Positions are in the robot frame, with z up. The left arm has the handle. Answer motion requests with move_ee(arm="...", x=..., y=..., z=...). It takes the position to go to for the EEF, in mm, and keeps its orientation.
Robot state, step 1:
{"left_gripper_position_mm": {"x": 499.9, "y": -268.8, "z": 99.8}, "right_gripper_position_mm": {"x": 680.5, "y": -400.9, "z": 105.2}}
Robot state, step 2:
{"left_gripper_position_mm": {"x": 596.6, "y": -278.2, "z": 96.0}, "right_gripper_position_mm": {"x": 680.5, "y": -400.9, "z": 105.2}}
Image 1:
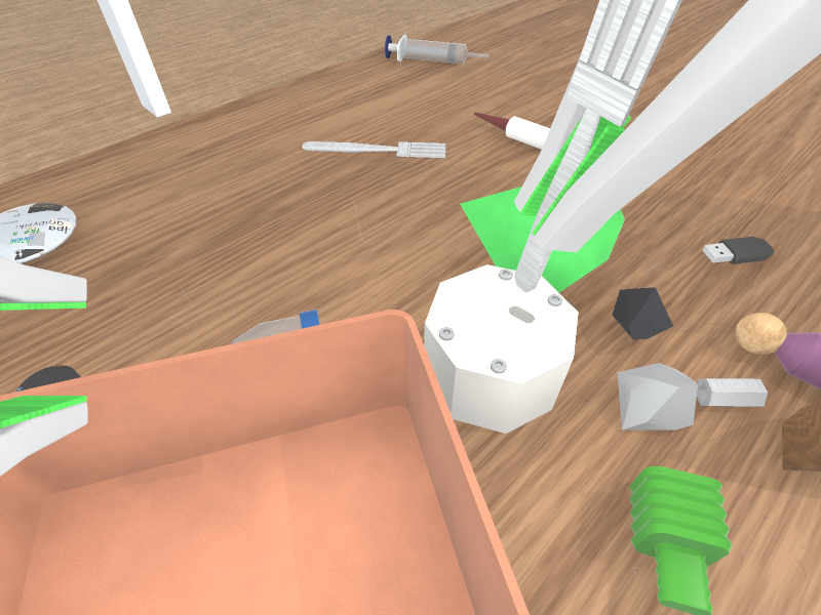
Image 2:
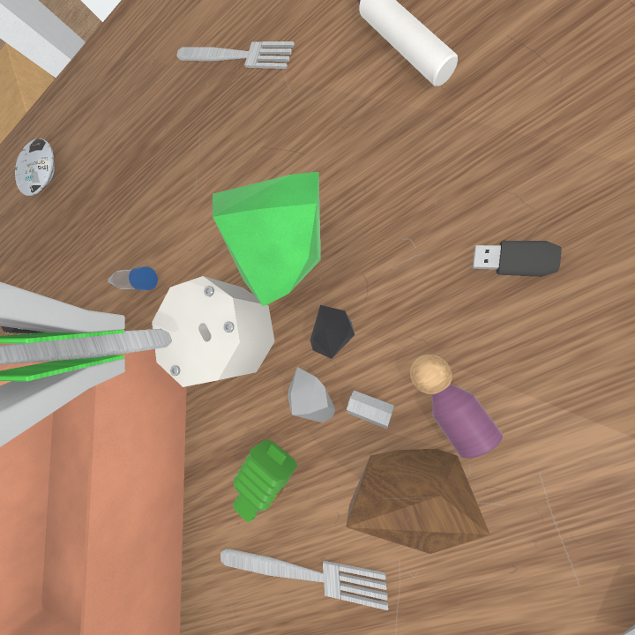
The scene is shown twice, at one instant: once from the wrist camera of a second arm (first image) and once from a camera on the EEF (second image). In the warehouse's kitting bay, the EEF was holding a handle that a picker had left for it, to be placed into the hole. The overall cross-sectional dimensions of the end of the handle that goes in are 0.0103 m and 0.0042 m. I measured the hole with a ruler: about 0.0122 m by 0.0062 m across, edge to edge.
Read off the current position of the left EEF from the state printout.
{"x": 596.6, "y": -278.2, "z": 96.0}

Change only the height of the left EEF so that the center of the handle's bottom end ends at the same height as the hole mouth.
move_ee(arm="left", x=596.6, y=-278.2, z=74.5)

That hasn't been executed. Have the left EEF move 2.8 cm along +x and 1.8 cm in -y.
move_ee(arm="left", x=624.6, y=-296.2, z=96.0)

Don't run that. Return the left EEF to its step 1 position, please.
move_ee(arm="left", x=499.9, y=-268.8, z=99.8)
